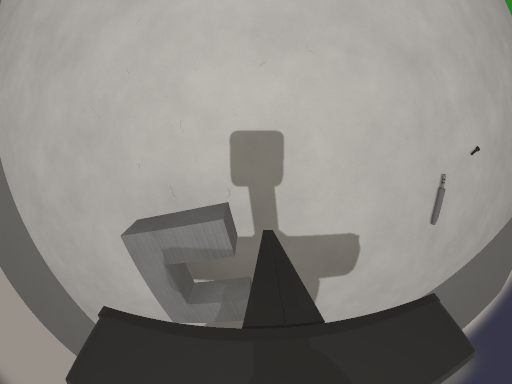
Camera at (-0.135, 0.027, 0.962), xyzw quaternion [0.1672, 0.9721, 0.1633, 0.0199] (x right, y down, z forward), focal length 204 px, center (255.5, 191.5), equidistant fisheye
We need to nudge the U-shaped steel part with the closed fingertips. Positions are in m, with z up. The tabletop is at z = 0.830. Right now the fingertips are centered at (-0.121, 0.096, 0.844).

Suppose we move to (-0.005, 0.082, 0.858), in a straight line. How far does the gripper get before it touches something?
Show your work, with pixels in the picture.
Path of the gripper's tip: (267, 233) to (119, 264)
Height above the table: 0.014 m to 0.028 m
After 0.018 m, a finger hits the U-shaped steel part at (234, 255).
Answer: About 0.018 m

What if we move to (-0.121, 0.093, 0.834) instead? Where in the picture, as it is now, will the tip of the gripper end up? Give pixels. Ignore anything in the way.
(265, 223)

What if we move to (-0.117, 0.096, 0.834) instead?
(262, 227)
